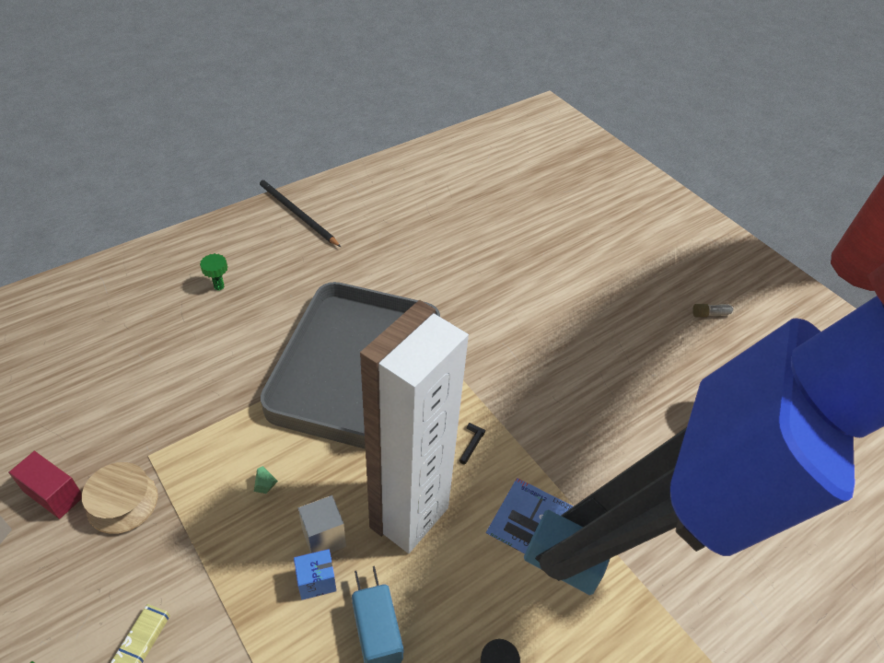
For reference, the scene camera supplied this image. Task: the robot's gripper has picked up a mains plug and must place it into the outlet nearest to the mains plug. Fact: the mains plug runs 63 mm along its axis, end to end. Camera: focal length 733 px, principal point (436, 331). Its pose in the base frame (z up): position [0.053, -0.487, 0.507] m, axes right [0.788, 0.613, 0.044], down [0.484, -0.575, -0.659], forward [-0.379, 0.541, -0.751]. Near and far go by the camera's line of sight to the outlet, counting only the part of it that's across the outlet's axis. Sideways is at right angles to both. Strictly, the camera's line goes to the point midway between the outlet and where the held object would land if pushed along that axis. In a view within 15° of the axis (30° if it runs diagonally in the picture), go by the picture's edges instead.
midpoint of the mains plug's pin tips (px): (507, 519)

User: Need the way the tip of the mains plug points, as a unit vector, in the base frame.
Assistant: [-0.98, -0.17, 0.05]

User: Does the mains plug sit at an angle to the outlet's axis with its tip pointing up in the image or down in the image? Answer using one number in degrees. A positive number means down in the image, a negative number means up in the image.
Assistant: +8

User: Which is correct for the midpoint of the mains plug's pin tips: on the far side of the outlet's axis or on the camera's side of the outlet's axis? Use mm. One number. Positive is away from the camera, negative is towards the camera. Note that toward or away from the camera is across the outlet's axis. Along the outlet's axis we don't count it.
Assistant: +1.9

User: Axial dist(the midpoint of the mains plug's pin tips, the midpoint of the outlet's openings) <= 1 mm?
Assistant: no

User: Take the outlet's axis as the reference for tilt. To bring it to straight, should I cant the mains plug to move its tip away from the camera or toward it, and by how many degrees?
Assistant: Tip away from the camera, 7°

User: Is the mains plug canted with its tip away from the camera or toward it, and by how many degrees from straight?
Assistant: Tip toward the camera, 7°
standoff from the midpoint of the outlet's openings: 59.0 mm
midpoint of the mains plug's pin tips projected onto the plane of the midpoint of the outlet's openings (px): (431, 466)

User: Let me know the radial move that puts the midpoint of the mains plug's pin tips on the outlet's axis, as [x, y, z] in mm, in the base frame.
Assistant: [0.0, -0.8, 1.7]

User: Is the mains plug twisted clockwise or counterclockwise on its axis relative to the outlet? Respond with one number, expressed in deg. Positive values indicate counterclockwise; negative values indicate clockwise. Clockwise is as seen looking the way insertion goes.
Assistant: -10
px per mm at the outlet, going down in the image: 1.6
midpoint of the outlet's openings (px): (431, 465)
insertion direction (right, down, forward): [-0.79, -0.48, 0.38]
